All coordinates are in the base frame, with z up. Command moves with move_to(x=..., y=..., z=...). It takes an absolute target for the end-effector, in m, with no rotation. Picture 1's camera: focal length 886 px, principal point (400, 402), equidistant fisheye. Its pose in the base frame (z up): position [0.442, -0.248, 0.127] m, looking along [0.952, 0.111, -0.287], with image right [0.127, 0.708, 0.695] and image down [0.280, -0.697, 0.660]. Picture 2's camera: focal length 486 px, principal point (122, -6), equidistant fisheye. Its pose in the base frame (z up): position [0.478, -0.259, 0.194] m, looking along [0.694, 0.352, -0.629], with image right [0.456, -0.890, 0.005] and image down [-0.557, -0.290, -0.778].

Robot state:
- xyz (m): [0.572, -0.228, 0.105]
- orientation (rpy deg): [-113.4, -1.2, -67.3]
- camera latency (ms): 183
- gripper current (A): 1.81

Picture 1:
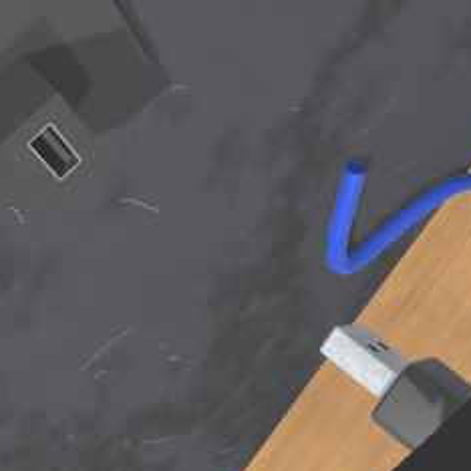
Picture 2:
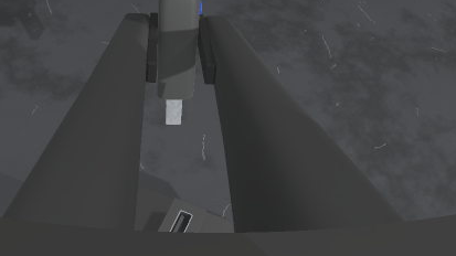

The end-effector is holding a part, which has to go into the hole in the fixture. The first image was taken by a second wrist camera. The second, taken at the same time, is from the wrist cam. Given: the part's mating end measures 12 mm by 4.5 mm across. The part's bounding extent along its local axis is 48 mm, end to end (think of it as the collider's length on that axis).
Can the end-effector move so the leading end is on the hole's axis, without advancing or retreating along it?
move_to(x=0.565, y=-0.240, z=0.105)
